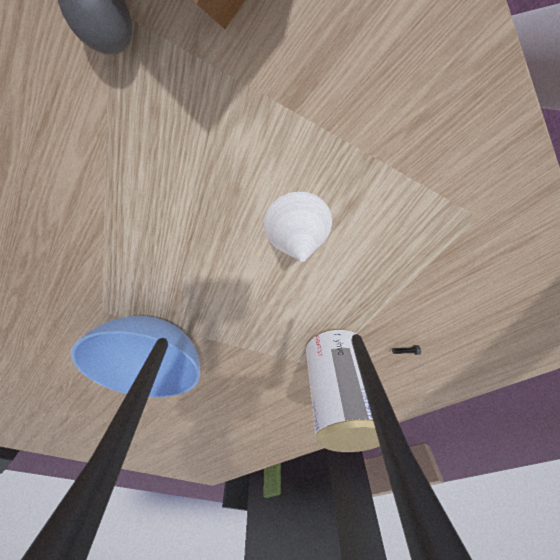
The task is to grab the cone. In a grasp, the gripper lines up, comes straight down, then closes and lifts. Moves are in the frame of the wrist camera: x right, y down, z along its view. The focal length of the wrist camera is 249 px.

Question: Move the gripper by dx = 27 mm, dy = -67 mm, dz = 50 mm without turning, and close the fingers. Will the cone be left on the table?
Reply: Yes.
